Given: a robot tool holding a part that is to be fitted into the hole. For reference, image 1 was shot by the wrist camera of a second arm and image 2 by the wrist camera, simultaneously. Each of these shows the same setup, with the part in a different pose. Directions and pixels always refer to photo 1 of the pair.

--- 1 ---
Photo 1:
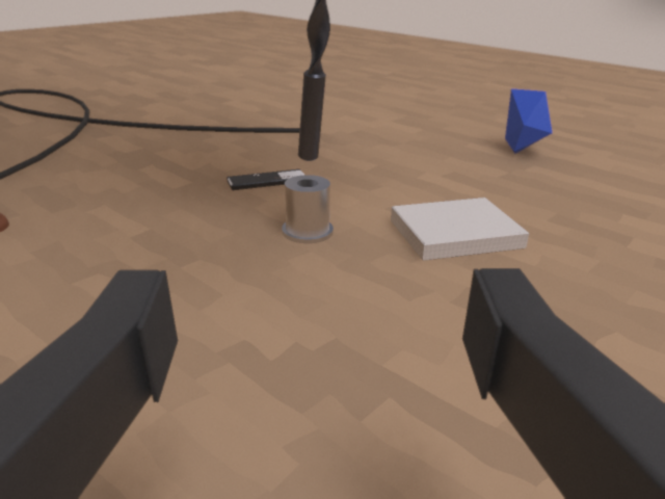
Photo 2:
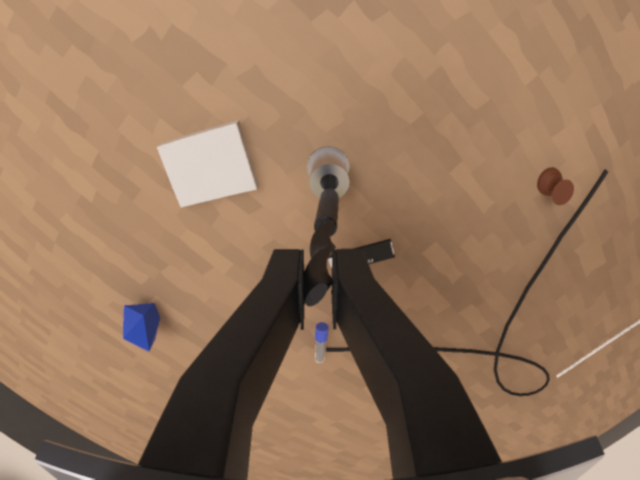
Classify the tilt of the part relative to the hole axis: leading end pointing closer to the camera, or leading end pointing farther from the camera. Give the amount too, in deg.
7 degrees farther

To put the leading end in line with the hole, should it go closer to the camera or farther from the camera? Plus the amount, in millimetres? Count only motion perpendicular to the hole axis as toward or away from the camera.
3.4 mm closer
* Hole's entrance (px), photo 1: (307, 183)

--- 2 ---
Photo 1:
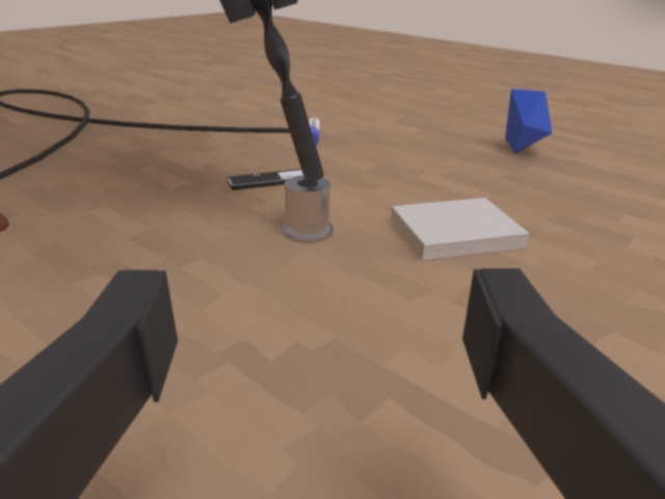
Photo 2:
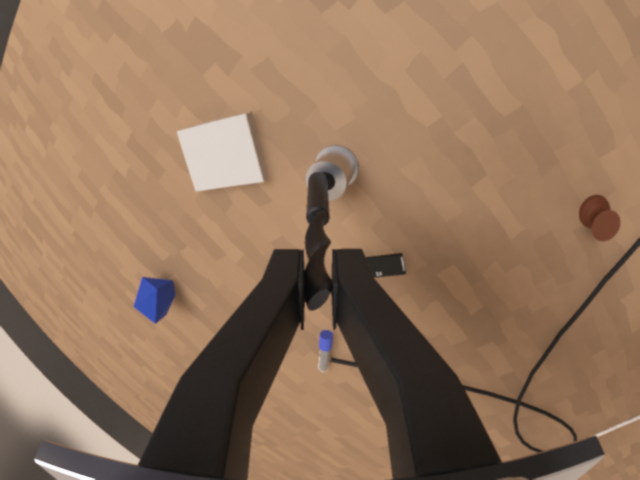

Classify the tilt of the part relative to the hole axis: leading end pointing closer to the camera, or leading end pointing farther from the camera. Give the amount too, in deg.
1 degree closer

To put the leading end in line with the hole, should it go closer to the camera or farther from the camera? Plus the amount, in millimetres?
1.3 mm farther
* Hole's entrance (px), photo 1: (307, 183)
